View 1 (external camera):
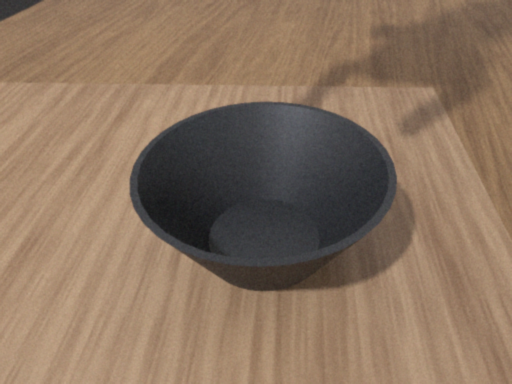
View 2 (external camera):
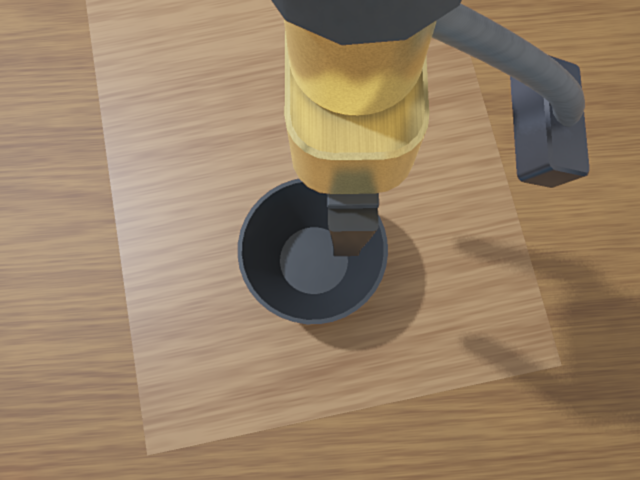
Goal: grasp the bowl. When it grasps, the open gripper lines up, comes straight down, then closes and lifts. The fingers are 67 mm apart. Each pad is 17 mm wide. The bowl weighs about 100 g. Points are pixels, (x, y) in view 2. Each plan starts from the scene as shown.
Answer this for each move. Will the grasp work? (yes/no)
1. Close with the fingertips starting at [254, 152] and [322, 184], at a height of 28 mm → no
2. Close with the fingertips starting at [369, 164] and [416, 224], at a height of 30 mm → no
